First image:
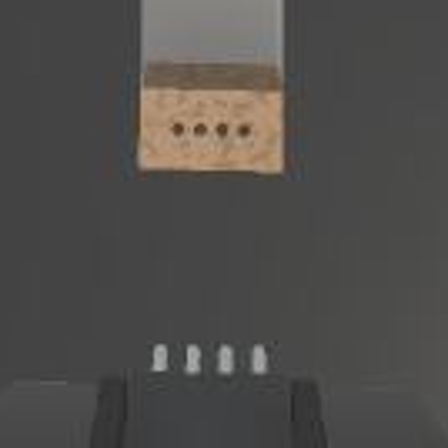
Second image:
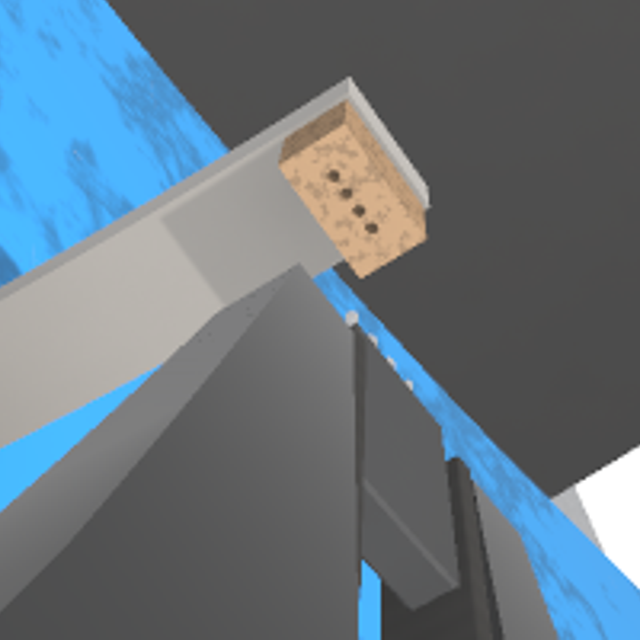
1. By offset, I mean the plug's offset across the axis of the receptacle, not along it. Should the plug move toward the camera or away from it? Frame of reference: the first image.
toward

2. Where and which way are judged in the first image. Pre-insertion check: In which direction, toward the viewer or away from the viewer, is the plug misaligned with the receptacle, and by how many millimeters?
Away from the viewer, 3.4 mm

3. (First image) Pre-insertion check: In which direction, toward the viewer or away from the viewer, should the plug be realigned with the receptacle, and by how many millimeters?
Toward the viewer, 3.4 mm
